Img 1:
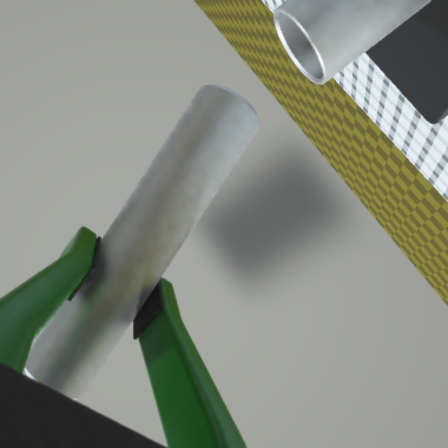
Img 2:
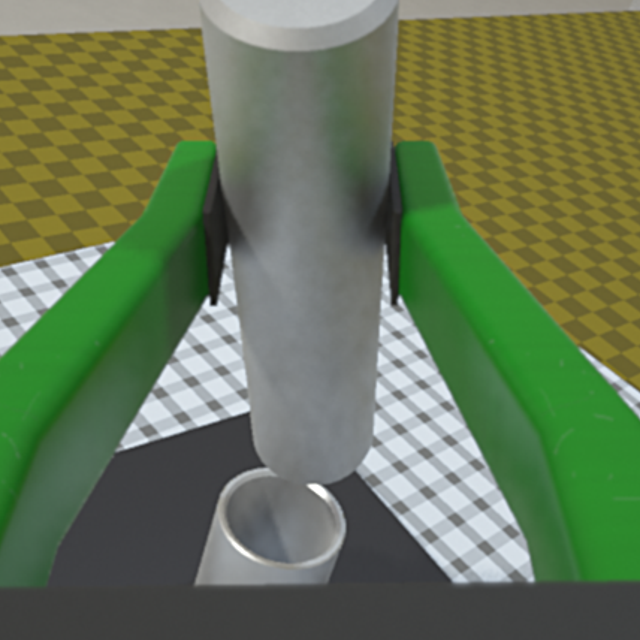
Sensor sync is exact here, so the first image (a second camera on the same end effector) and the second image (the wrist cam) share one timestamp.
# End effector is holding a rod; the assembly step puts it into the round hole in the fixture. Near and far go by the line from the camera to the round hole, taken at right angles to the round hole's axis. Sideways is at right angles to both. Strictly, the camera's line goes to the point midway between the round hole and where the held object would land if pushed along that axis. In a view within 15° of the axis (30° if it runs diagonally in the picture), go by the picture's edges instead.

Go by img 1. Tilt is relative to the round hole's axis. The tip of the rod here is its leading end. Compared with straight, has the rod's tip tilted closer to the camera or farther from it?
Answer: Farther from the camera.

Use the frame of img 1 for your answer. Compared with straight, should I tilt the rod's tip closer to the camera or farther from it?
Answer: Closer to the camera.

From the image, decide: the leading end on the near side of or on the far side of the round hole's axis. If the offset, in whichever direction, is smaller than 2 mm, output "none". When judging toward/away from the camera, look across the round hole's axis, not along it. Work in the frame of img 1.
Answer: Near side

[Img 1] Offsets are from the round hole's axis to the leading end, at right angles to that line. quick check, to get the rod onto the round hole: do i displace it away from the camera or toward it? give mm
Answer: away from the camera, 3.5 mm
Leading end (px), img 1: (231, 104)
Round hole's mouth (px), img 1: (298, 48)
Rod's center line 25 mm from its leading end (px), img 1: (194, 161)
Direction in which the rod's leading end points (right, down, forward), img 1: [0.55, -0.84, -0.04]
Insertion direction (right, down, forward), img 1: [0.78, -0.57, -0.26]
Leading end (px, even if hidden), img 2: (313, 433)
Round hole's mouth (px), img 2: (282, 515)
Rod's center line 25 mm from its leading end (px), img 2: (311, 374)
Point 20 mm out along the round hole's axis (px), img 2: (302, 454)
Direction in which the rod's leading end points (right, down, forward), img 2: [-0.02, 0.65, 0.76]
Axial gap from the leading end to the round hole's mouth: 30.0 mm
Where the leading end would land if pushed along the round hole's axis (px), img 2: (282, 526)
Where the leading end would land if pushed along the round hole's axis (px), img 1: (301, 48)

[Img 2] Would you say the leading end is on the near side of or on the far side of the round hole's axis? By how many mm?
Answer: 3.5 mm to the near side

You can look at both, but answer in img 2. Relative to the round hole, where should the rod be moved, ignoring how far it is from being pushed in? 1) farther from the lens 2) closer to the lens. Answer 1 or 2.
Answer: 1
